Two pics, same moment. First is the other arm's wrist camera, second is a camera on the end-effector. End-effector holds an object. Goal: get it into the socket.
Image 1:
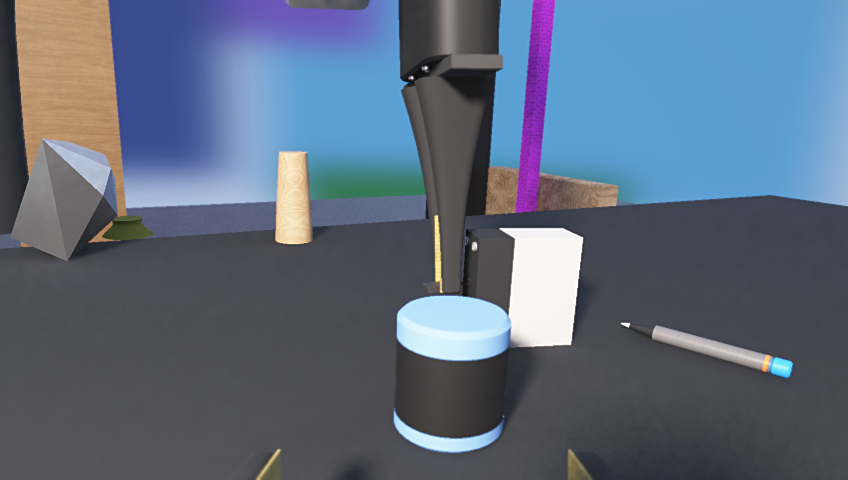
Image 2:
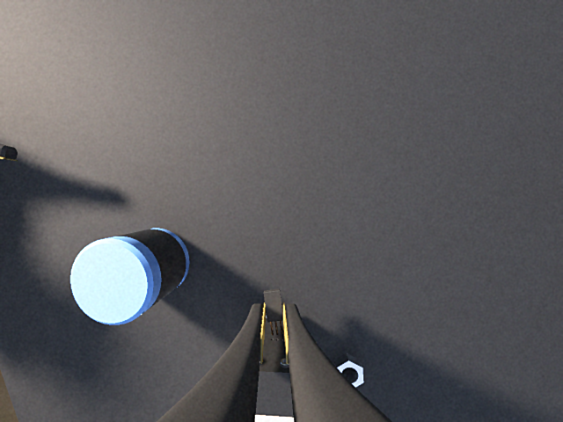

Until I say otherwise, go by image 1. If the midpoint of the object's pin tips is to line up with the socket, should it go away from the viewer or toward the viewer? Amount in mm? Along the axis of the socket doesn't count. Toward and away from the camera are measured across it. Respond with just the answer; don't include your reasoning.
1 mm toward

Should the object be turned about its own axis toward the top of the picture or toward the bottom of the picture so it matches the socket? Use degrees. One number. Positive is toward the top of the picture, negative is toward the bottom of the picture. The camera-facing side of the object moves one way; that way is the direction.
-5

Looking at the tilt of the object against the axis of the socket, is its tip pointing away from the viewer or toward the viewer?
away

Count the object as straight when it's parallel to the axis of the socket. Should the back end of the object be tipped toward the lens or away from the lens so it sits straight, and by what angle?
Away from the lens, 6°

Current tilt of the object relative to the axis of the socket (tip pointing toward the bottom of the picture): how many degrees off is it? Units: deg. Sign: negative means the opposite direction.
-5

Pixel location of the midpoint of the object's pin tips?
(465,282)

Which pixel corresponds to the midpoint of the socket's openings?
(469,278)

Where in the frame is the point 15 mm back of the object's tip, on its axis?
(440,286)

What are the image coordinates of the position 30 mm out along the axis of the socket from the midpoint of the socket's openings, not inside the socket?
(414,280)

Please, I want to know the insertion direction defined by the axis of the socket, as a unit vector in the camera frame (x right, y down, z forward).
[0.98, -0.01, 0.22]

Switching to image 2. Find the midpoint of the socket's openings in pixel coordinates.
(277,339)

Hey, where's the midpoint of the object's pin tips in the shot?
(277,334)

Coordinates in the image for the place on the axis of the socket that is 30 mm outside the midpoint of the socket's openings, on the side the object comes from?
(276,282)

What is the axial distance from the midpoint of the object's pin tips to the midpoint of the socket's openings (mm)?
2

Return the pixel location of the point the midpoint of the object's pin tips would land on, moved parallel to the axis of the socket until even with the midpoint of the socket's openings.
(277,337)

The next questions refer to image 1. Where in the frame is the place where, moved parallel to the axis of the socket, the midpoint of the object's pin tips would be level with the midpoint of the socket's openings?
(468,282)
